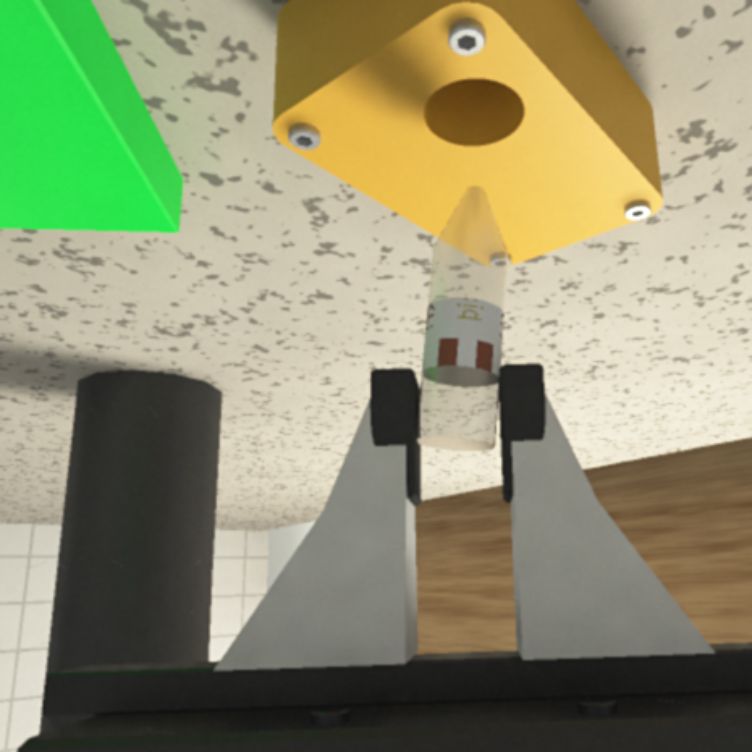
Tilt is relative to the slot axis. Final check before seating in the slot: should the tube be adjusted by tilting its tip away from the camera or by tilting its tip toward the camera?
It should be adjusted by tilting its tip 2° away from the camera.
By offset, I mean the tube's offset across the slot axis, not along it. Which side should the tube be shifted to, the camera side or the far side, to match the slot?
The camera side, 9.3 mm.
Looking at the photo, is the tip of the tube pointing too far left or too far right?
It's pointing too far right.
